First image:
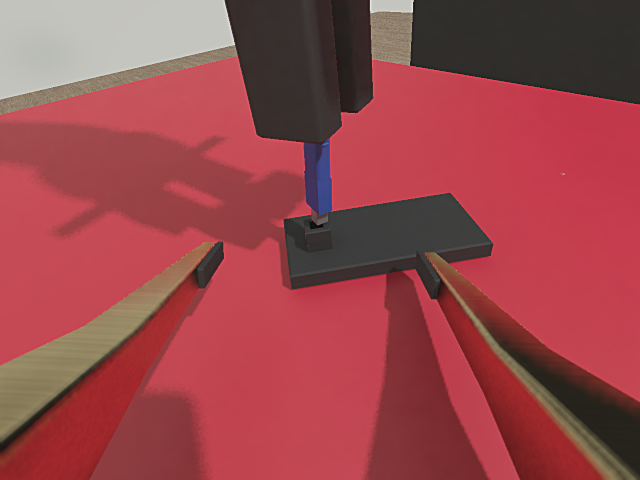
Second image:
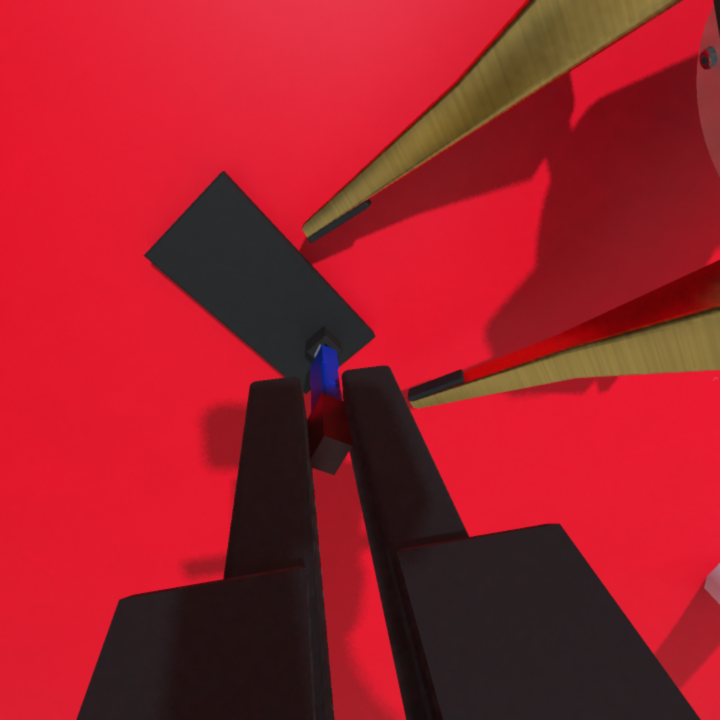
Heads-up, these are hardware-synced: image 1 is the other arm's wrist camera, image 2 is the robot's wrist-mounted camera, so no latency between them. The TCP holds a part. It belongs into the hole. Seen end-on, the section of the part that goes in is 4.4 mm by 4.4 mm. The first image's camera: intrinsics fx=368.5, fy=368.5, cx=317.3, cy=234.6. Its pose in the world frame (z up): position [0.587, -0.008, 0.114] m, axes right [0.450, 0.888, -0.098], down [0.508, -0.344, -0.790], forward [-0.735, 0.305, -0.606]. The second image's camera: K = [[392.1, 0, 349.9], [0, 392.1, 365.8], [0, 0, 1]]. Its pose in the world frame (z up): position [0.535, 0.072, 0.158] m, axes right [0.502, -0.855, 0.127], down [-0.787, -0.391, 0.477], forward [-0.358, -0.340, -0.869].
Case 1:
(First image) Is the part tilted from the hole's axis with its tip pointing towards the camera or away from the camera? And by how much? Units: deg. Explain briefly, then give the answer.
If it were straight, the part would be seen about 55° from end-on
It's seen about 55° from end-on
Its back end leans 55 - 55 = 0°
Answer: 0°
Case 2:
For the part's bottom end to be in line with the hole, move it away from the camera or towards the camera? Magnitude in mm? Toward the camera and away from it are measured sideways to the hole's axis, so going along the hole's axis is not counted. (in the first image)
0.1 mm towards
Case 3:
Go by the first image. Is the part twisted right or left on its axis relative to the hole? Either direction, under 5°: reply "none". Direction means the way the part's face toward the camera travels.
right
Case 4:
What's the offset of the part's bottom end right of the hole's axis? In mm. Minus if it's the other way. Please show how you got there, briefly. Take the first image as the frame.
Tip at (319, 220), hole at (316, 224)
Gap along the axis ≈ 1.3 mm
Pushed straight in, it lands at (320, 223)
Its miss has a component of 3.7 px right
Scale that way ≈ 2.71 px/mm
Offset = 3.7 / 2.71 = 1.4 mm
Answer: 1.4
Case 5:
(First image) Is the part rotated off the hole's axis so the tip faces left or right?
left
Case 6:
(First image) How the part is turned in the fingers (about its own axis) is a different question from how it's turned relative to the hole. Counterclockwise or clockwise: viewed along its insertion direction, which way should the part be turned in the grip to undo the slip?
It should be turned counterclockwise in the grip.
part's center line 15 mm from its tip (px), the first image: (318, 184)
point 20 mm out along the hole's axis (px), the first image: (310, 176)
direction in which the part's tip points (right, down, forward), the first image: [0.04, 0.80, 0.60]
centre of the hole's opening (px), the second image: (325, 352)
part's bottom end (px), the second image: (322, 351)
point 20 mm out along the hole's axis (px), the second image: (329, 381)
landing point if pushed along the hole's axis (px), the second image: (322, 350)
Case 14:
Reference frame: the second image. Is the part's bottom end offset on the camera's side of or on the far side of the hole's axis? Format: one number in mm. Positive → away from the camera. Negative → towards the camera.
-1.2
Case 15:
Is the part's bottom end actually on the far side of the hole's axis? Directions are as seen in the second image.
no
